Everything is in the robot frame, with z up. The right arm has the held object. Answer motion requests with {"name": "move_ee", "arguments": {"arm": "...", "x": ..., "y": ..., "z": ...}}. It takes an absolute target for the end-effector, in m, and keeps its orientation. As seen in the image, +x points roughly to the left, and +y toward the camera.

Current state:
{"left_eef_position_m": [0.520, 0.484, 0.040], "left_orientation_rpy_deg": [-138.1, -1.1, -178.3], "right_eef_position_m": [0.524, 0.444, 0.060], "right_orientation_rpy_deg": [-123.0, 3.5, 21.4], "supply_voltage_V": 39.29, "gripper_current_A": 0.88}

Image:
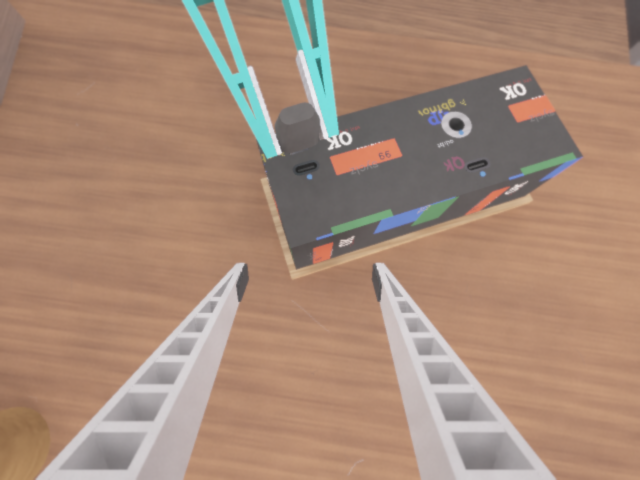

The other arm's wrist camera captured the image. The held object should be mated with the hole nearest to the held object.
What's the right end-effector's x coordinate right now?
0.524
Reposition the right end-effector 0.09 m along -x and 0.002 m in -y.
{"name": "move_ee", "arguments": {"arm": "right", "x": 0.434, "y": 0.442, "z": 0.060}}
